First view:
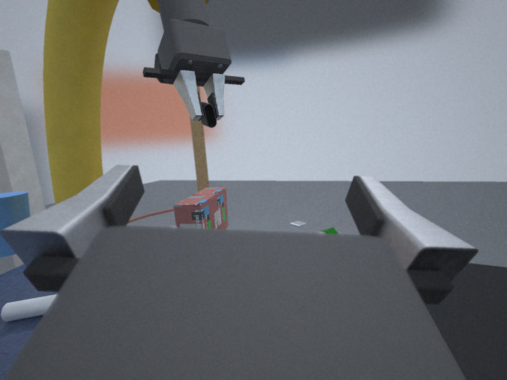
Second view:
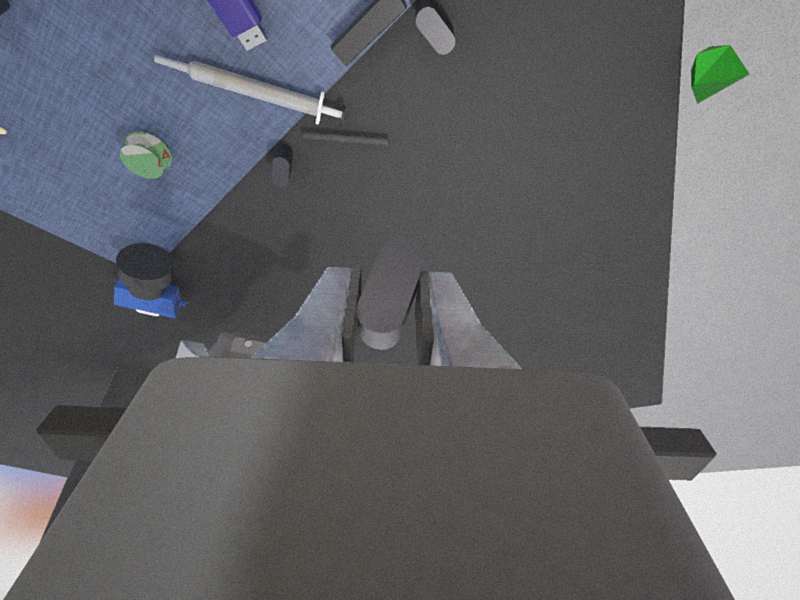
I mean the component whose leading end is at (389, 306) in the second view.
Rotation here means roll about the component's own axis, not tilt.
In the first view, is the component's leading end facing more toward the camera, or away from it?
toward

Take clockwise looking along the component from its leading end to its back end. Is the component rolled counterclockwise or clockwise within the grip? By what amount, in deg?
17° counterclockwise

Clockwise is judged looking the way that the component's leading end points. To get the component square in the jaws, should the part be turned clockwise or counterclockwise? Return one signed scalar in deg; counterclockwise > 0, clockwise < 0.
17
